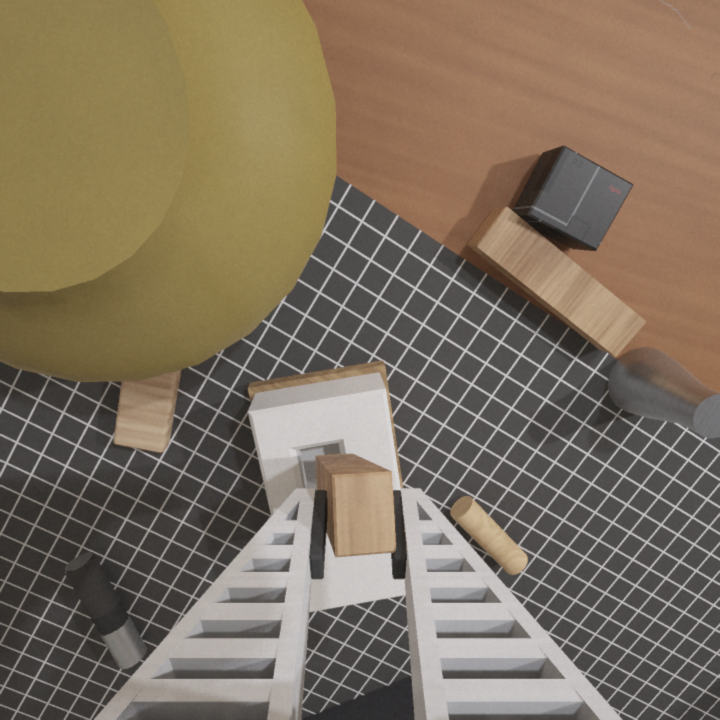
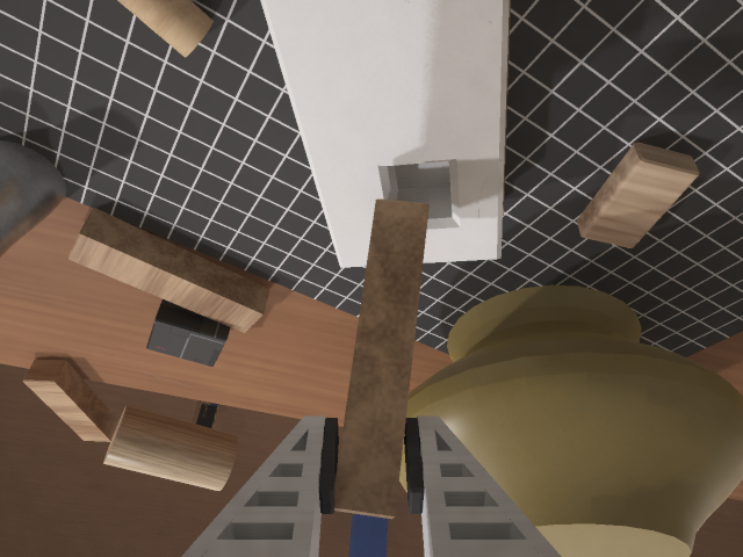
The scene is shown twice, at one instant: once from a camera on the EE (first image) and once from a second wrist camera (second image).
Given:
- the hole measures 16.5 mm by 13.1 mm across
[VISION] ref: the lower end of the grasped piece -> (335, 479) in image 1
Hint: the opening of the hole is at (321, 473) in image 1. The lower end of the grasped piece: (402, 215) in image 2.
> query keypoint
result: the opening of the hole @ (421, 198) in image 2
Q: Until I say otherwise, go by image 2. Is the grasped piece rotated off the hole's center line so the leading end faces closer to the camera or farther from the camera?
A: Closer
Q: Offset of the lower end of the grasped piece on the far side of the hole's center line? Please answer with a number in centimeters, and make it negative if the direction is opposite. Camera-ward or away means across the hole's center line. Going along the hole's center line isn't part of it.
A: 0.04
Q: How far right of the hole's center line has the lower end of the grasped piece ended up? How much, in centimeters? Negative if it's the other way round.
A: -0.40
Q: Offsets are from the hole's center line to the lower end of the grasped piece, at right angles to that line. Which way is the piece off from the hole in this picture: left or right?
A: left
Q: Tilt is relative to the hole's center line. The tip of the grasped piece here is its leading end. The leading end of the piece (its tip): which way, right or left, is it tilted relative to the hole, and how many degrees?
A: Right, 5°
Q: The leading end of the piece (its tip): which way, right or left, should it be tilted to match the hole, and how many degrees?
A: Left, 5°
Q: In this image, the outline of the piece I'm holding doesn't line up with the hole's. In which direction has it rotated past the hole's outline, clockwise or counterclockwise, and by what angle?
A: Clockwise, 8°.
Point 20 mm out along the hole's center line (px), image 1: (321, 507)
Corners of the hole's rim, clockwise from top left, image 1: (295, 452), (338, 444), (347, 493), (305, 500)
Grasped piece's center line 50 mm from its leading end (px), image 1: (357, 505)
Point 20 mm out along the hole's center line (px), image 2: (420, 265)
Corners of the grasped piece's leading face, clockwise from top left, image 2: (378, 198), (427, 203), (424, 229), (380, 225)
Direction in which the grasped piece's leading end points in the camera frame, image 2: [0.13, -0.94, 0.31]
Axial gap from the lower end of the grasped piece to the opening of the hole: 0.51 cm
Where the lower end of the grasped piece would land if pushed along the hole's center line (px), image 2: (403, 199)
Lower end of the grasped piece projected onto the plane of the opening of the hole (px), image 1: (334, 471)
